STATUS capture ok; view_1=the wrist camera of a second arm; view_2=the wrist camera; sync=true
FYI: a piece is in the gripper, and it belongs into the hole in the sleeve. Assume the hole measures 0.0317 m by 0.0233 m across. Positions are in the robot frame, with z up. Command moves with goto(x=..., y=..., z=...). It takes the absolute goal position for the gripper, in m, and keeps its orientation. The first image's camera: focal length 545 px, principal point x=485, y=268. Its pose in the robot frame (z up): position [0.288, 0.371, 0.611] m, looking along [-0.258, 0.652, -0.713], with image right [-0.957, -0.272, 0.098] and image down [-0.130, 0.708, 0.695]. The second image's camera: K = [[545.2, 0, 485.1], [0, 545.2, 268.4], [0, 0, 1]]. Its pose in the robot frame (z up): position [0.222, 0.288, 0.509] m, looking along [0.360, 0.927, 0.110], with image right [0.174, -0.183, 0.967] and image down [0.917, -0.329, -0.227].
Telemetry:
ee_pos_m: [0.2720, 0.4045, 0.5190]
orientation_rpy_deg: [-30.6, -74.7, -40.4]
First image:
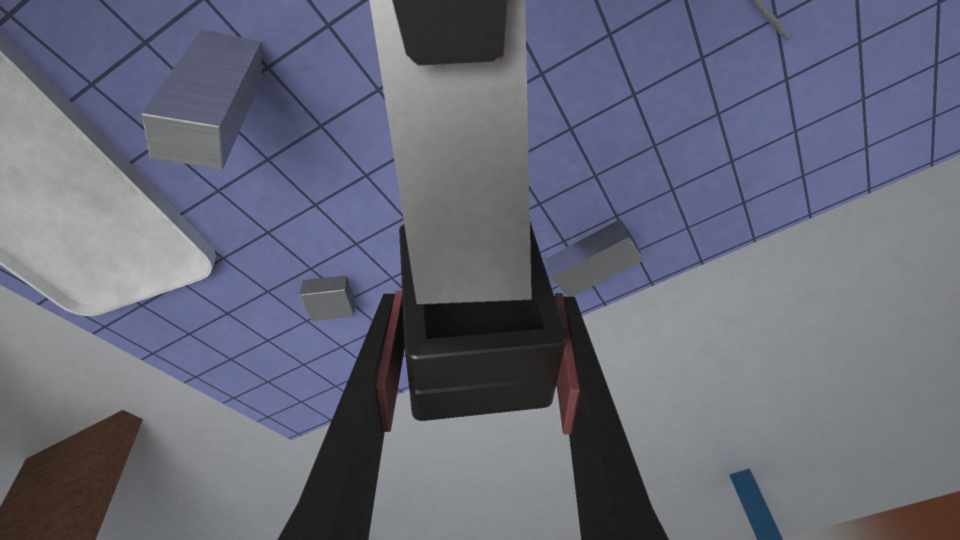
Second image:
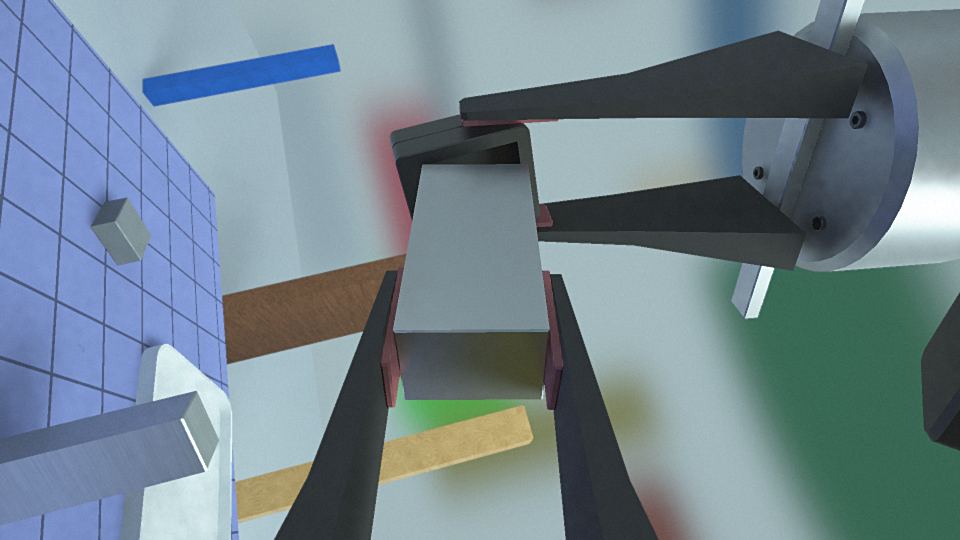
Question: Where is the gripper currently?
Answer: [0.2720, 0.4045, 0.5190]
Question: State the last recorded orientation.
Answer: [-30.6, -74.7, -40.4]
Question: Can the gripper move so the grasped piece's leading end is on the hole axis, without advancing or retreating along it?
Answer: goto(x=0.2721, y=0.4045, z=0.5188)
